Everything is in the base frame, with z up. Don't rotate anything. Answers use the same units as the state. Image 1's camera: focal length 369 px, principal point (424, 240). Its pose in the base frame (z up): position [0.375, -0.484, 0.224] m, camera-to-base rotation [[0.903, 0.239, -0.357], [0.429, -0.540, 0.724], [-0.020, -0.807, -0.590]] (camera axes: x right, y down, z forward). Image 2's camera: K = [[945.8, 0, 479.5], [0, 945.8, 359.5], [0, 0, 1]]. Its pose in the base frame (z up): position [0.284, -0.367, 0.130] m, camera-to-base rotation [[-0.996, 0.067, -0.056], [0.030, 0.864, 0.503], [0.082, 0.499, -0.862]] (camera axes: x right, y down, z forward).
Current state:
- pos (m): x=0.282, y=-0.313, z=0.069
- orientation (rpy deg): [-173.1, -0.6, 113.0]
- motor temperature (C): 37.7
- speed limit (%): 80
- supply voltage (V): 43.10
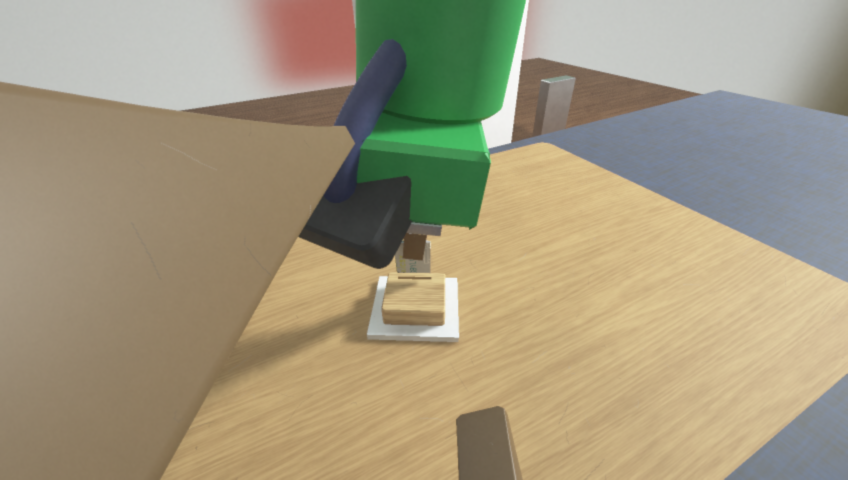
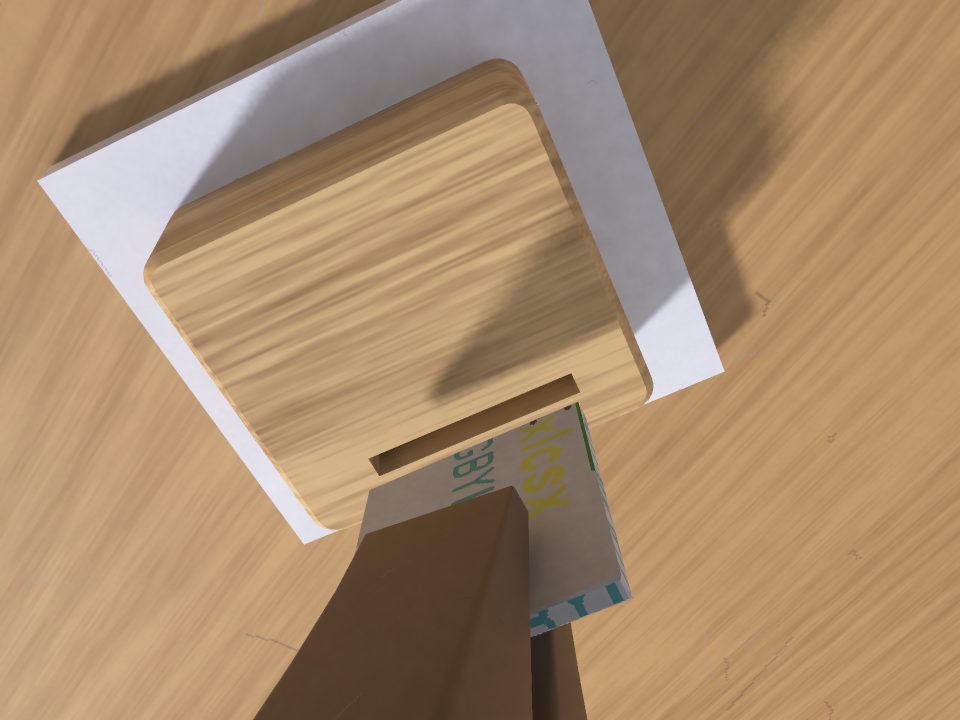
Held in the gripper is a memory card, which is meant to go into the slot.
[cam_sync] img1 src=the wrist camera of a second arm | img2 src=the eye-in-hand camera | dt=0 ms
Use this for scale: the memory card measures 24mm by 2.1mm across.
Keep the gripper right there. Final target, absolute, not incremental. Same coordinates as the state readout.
x=0.282, y=-0.313, z=0.069

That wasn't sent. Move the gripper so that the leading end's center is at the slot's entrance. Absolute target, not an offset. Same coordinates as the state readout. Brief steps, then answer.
Now at x=0.282, y=-0.313, z=0.069
Move by x=0.000, y=0.001, z=-0.006
x: 0.282 + 0.000 = 0.282
y: -0.313 + 0.001 = -0.312
z: 0.069 - 0.006 = 0.063
=> x=0.282, y=-0.312, z=0.063

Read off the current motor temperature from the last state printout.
37.7 C
